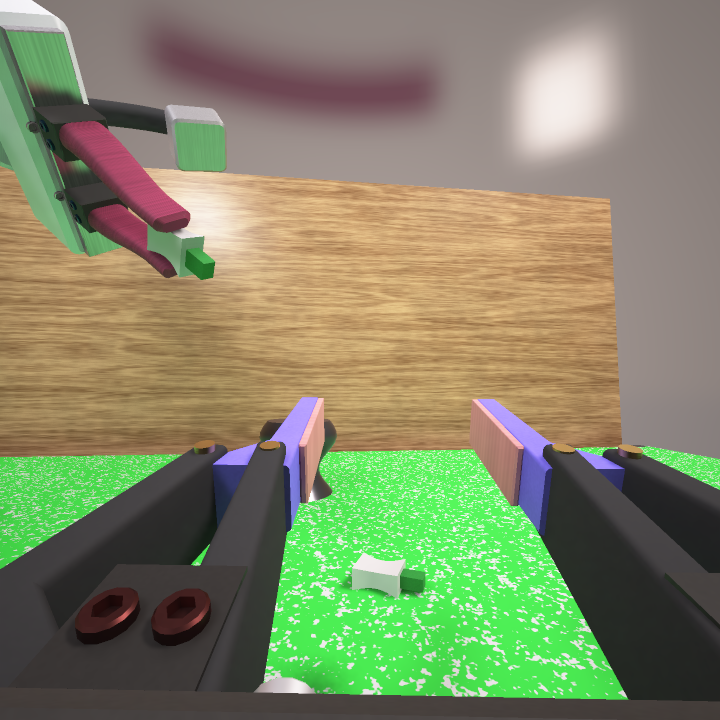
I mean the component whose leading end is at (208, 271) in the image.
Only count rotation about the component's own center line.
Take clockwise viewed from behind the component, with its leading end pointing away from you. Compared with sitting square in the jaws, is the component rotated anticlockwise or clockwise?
anticlockwise

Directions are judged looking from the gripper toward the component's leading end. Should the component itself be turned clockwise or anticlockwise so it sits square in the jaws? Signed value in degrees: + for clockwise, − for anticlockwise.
12

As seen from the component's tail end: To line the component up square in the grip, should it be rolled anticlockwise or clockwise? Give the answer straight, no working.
clockwise
